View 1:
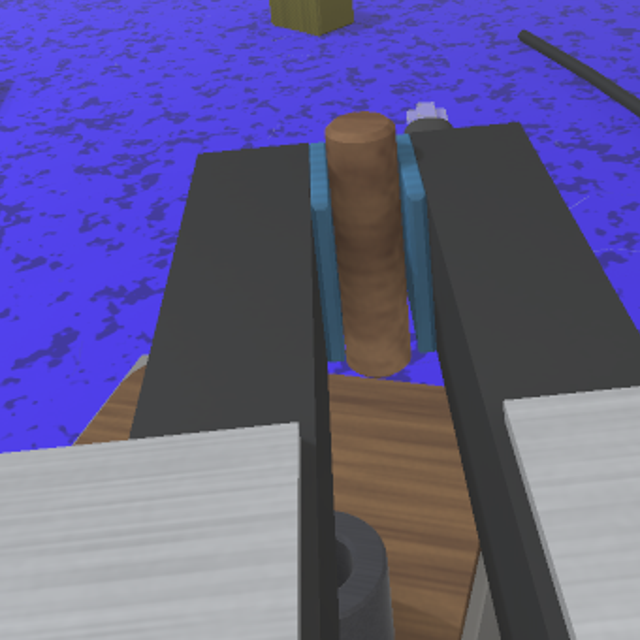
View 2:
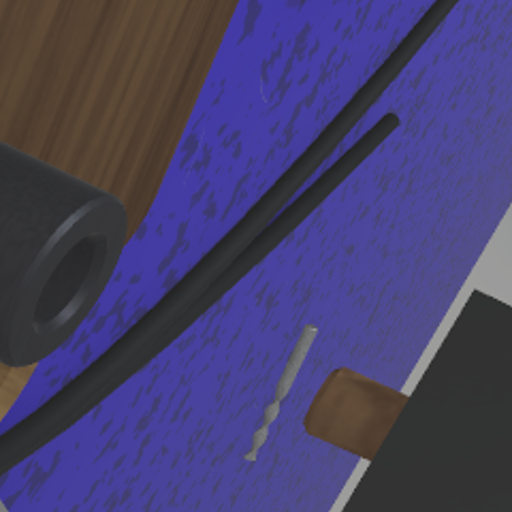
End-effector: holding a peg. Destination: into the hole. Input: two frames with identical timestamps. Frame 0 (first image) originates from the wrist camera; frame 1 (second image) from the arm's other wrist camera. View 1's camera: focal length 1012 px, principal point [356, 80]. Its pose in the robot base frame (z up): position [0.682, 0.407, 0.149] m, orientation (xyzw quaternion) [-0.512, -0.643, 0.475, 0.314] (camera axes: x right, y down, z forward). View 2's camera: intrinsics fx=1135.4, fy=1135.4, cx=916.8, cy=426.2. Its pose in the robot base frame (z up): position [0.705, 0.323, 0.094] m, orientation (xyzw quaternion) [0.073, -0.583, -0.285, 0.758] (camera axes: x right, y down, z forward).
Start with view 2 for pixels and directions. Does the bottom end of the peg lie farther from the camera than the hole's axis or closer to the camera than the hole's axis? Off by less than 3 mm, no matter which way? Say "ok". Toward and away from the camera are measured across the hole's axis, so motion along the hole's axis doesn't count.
farther
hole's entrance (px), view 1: [315, 561]
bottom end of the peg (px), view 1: [379, 361]
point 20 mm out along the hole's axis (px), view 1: [297, 417]
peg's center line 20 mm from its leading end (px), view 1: [366, 207]
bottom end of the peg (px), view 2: [319, 396]
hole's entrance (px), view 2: [71, 283]
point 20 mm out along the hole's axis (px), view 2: [310, 391]
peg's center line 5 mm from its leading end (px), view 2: [368, 419]
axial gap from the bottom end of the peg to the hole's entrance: 19.1 mm
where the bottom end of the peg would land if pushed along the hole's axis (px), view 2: [117, 306]
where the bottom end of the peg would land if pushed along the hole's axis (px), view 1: [390, 491]
